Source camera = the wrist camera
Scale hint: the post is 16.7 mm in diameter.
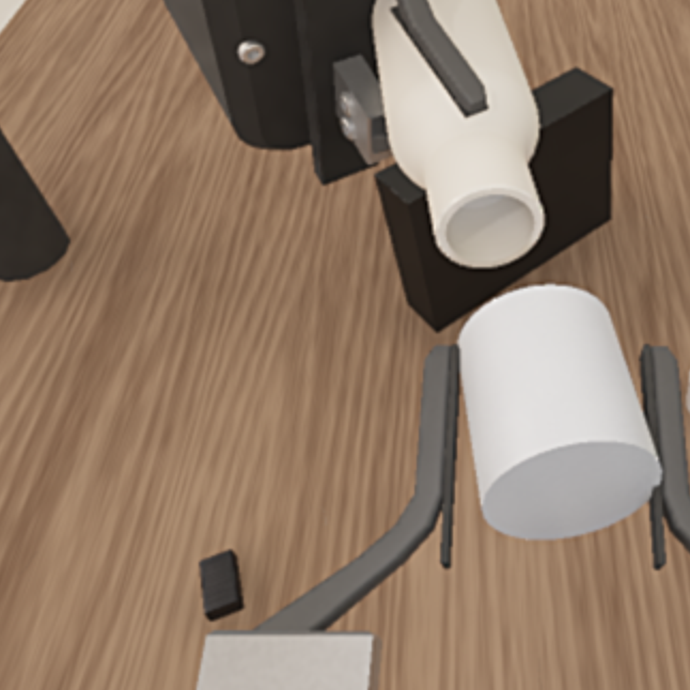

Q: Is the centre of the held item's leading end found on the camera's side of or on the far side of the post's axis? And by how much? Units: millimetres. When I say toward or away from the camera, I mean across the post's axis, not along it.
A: camera's side, 1.6 mm

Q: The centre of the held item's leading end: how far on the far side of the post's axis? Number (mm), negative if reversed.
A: -1.6
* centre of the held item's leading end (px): (534, 338)
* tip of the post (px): (490, 229)
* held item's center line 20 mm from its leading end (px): (568, 474)
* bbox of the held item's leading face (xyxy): [457, 283, 610, 386]
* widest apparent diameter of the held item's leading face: 155 px
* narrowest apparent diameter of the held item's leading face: 98 px
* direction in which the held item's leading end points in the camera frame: [-0.18, -0.68, 0.71]
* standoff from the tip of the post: 23.8 mm
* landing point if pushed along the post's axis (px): (501, 218)
